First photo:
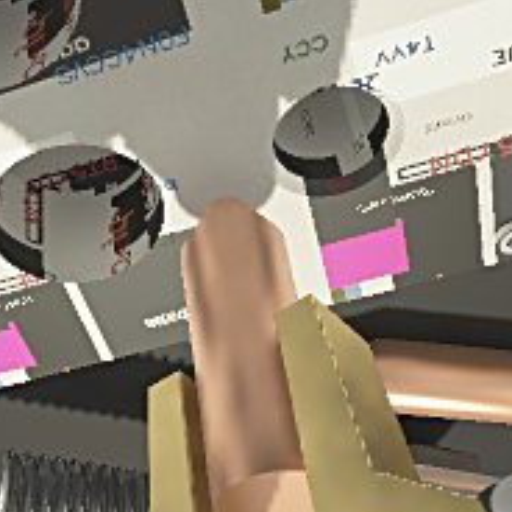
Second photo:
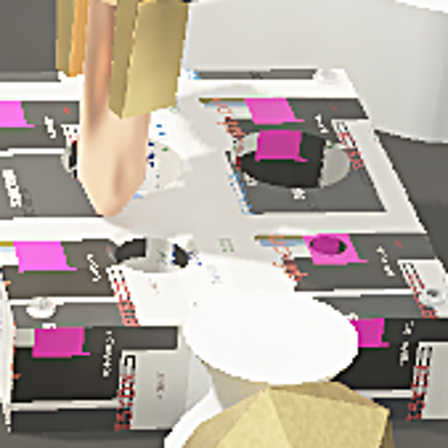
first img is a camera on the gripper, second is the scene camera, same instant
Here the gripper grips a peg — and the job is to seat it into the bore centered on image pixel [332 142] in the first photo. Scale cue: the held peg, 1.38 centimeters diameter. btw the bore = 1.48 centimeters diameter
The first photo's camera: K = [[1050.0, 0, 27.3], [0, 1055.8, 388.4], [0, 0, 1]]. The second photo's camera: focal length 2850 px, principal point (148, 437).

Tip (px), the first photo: (225, 211)
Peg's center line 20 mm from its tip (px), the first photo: (244, 317)
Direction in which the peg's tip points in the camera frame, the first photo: [0.00, -0.77, 0.63]
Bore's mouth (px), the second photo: (152, 249)
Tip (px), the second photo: (108, 210)
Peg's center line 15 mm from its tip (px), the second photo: (113, 143)
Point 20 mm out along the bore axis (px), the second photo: (160, 159)
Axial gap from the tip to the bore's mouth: 0.2 mm
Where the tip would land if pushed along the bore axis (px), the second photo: (108, 210)
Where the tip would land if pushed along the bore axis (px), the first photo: (225, 210)
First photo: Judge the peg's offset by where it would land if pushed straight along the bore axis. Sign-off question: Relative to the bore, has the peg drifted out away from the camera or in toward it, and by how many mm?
Out away from the camera, 6.6 mm
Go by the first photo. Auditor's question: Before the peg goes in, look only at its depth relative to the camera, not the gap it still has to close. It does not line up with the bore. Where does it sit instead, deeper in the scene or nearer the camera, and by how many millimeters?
Deeper in the scene, 6.6 mm
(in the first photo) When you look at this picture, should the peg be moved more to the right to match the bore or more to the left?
right
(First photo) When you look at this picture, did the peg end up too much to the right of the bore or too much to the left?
left
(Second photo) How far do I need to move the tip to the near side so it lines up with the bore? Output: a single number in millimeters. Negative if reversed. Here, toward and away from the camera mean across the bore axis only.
13.9
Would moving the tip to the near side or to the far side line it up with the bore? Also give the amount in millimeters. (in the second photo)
13.9 mm to the near side
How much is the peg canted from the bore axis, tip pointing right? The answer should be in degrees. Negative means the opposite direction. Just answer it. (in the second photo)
0
